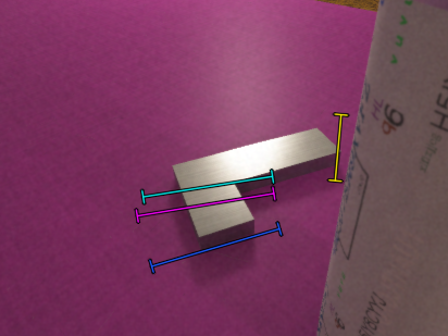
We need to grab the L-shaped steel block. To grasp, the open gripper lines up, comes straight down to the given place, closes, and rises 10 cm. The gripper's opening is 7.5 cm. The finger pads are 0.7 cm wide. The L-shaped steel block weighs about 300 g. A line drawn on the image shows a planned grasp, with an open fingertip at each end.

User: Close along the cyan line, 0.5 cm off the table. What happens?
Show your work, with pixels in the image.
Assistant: Open fingertips: (143, 196) and (272, 176)
Way in: a finger hits the L-shaped steel block at (273, 166).
Answer: A finger hits the L-shaped steel block on the way in.
